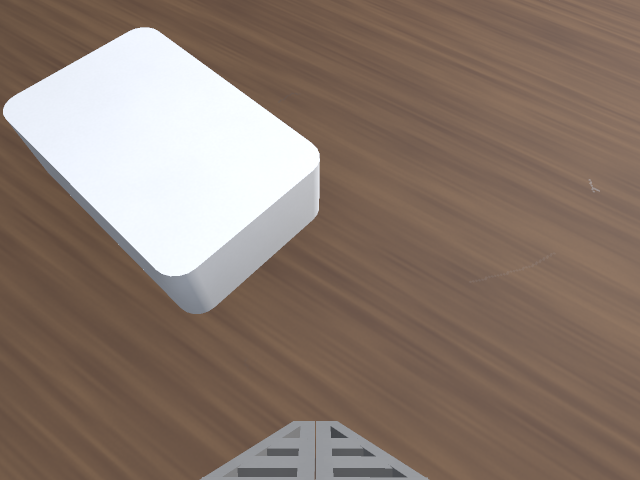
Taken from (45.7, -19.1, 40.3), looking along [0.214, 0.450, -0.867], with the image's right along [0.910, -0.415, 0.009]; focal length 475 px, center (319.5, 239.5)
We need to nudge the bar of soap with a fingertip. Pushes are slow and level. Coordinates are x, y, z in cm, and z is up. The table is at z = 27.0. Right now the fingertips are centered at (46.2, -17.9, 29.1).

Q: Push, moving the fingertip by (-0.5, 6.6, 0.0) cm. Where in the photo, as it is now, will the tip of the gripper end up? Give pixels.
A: (202, 218)

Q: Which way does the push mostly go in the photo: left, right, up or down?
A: up

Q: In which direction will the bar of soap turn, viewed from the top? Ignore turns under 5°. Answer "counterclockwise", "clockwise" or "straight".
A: straight
